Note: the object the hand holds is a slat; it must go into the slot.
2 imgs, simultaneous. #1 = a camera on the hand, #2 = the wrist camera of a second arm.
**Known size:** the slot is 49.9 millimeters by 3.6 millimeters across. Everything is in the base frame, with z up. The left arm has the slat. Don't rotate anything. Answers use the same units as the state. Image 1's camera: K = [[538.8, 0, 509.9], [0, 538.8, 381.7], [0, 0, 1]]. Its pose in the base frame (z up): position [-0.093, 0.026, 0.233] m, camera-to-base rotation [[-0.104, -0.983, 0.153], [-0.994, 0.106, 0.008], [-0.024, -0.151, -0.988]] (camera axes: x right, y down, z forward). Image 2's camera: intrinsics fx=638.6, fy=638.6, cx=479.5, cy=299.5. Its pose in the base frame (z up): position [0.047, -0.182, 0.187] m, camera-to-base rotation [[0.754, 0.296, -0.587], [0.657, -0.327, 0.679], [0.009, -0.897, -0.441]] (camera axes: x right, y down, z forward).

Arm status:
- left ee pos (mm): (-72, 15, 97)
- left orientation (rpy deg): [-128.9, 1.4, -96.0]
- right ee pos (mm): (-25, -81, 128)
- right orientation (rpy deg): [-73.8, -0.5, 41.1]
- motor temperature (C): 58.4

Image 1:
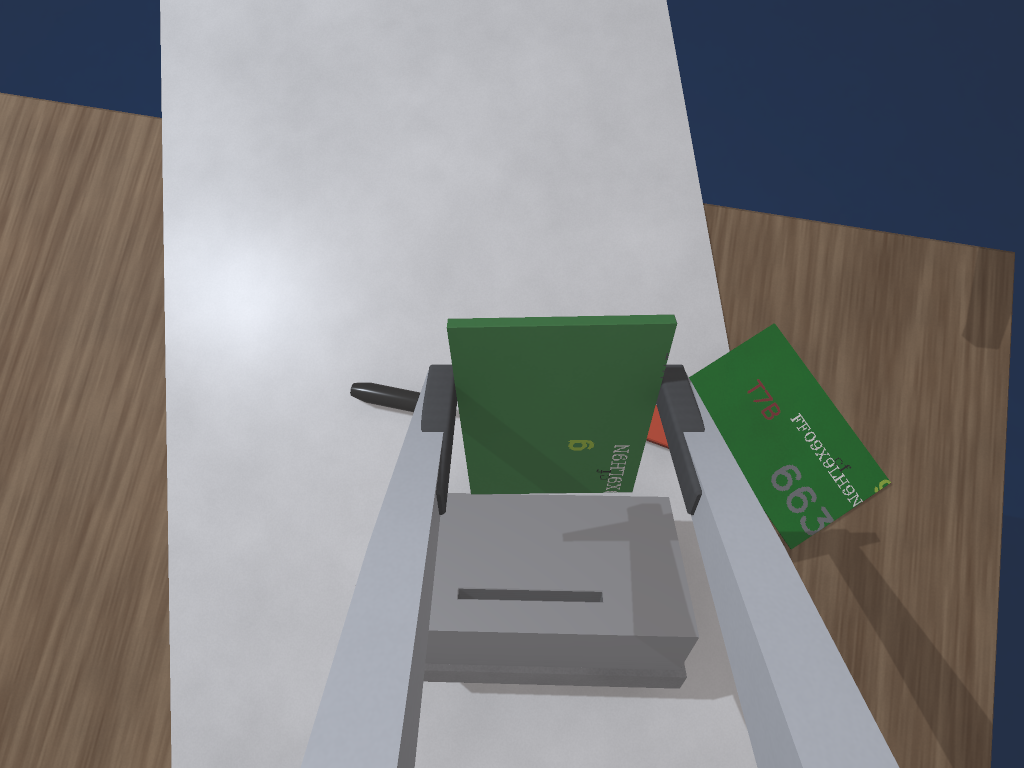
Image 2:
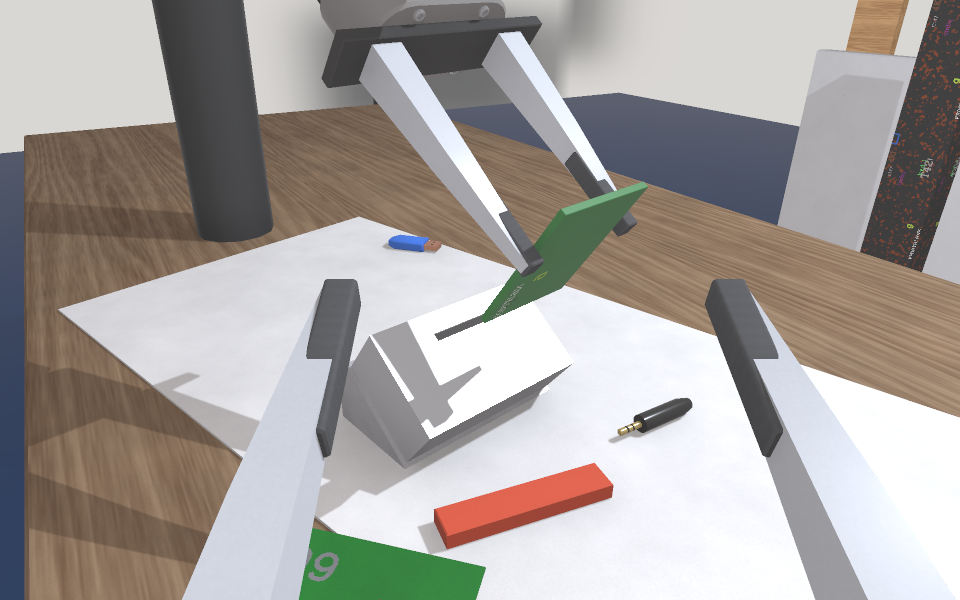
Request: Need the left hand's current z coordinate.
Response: 97 mm
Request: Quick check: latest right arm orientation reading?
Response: [-73.8, -0.5, 41.1]
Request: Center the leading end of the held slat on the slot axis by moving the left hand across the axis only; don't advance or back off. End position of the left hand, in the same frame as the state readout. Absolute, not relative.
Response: (-82, 22, 105)
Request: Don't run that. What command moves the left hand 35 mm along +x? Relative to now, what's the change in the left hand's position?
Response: (35, 0, 0)
